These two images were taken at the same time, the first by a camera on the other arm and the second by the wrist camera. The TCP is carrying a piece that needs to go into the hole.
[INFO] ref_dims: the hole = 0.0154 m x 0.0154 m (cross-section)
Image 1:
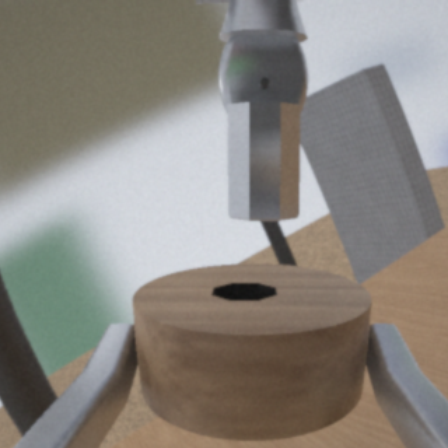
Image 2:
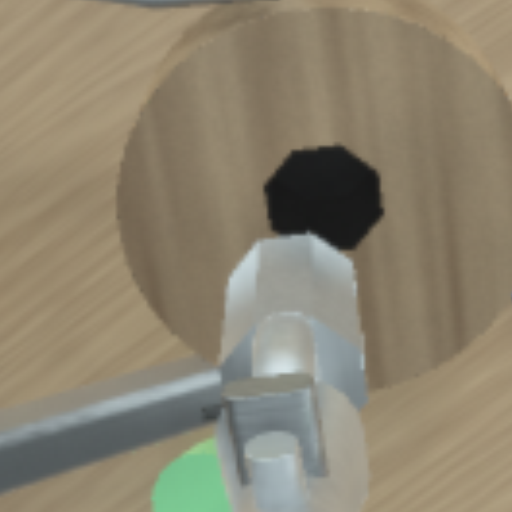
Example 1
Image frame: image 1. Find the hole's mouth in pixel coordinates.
(244, 291)

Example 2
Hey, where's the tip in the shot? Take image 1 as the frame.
(263, 216)

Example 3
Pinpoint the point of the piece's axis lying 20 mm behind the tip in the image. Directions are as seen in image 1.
(263, 125)

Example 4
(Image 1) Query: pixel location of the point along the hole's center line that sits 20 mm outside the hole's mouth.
(244, 207)

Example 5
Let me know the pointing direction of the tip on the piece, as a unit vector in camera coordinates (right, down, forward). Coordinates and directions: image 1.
[0.00, 0.93, 0.37]

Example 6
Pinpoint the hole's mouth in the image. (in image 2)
(323, 200)

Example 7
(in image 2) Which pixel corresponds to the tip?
(294, 290)

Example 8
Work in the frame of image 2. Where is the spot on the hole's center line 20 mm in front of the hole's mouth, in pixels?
(327, 258)

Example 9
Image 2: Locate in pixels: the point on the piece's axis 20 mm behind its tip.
(293, 365)

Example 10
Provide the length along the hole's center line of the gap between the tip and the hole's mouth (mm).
18.6

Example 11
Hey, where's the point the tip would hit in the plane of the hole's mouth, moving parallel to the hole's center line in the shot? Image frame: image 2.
(294, 233)

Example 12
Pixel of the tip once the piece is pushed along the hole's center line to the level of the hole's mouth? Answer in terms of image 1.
(262, 296)

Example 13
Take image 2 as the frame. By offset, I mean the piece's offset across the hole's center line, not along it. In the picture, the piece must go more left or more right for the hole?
More right

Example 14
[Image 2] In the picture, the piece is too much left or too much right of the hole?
Too much left

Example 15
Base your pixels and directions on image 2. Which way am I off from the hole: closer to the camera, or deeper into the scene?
Deeper into the scene.

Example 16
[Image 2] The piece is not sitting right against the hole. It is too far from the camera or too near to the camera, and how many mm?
Too far from the camera, by 4.8 mm.
